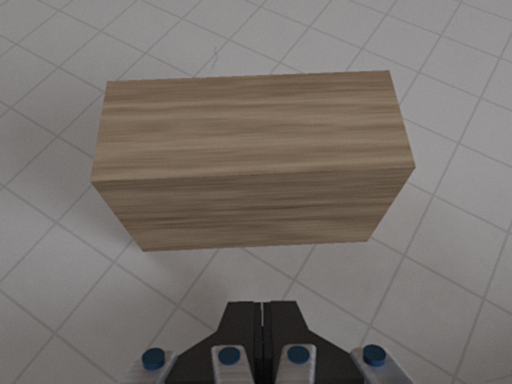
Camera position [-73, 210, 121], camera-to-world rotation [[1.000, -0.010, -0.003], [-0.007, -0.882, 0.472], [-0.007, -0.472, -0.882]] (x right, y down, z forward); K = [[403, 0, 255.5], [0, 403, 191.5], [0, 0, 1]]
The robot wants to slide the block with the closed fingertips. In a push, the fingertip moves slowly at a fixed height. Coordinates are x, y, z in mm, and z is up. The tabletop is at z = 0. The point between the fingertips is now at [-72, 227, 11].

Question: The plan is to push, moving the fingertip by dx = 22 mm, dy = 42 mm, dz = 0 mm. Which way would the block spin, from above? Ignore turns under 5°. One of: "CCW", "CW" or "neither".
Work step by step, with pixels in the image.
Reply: The push goes from [262, 334] to [332, 192].
In the image, it goes mostly up.
The center of mass is at [252, 170]. Projected to the push's height, it's at [253, 189].
The push's line passes right of the center of mass.
Pushing up, right of the center of mass, turns it counterclockwise.
Answer: CCW
